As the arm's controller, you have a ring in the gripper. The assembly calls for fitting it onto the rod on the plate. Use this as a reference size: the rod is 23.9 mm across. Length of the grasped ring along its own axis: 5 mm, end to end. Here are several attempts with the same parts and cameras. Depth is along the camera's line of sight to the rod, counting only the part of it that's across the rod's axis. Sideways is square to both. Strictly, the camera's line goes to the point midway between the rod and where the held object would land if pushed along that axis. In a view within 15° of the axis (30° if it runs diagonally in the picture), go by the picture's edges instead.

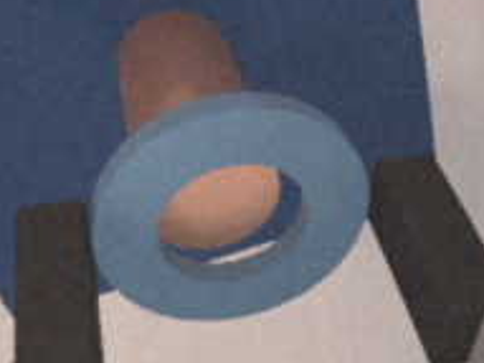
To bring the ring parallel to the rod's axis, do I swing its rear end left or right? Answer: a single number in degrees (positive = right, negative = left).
-1
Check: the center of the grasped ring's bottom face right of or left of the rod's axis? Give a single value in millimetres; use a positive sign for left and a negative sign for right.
-2
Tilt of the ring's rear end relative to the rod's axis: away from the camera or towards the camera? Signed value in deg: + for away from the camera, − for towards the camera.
2

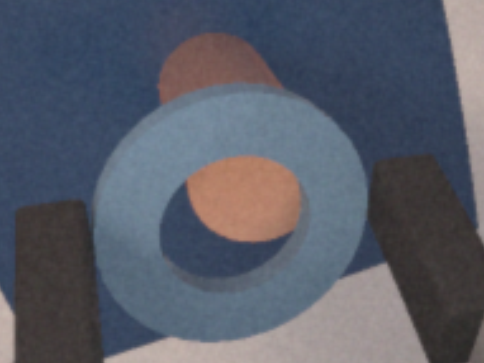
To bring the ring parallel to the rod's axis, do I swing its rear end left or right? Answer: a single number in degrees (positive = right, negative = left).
-5
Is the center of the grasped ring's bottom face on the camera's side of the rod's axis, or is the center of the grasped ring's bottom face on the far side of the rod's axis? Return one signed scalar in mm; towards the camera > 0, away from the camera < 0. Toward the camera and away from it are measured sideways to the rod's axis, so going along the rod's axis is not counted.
-3
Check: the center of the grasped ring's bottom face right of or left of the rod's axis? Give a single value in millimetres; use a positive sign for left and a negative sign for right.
7
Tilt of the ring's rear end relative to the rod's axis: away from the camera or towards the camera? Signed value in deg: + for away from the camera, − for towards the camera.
2
